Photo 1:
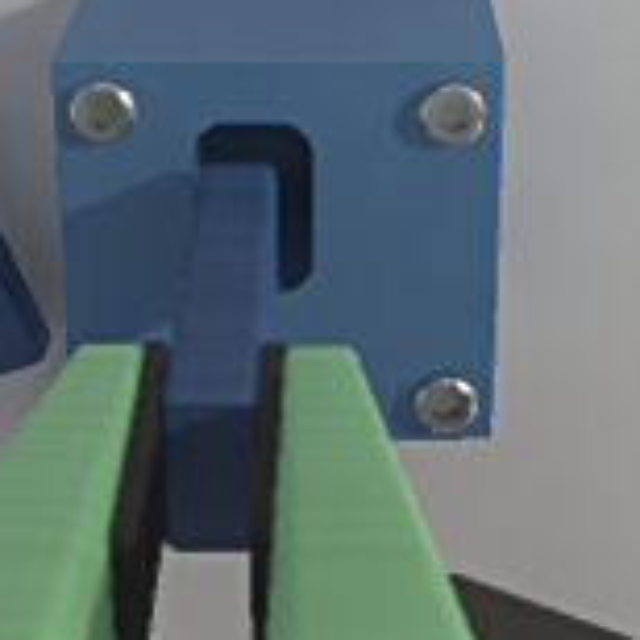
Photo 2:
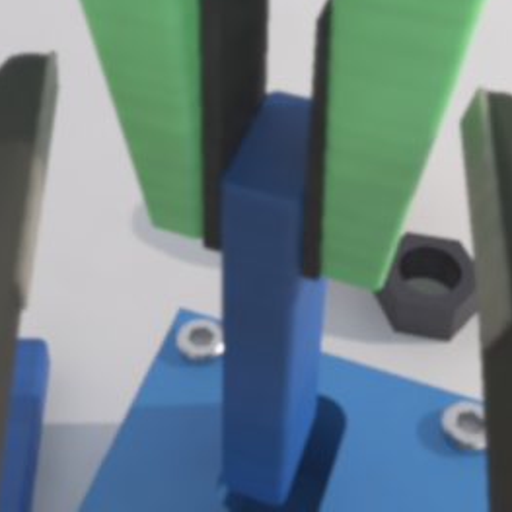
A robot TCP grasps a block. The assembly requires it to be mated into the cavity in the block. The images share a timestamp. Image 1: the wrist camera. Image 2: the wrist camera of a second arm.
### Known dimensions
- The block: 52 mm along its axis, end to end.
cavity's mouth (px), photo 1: x=253, y=209
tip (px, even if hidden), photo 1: x=239, y=227
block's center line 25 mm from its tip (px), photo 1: x=227, y=332
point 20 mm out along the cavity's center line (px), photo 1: x=244, y=288
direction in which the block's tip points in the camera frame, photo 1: [0.00, -0.26, 0.96]
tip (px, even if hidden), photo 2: x=269, y=446
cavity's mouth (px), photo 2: x=283, y=452
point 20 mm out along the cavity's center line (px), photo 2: x=287, y=355
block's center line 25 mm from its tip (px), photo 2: x=275, y=320
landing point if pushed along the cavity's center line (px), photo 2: x=269, y=456
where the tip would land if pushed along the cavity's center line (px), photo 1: x=240, y=219

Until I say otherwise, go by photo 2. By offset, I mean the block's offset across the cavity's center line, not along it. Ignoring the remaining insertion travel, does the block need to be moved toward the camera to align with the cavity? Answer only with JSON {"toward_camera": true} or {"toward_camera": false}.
{"toward_camera": false}

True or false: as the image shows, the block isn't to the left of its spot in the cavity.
False

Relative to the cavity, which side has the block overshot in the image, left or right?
Left

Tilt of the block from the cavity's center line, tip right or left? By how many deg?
0.5 degrees left
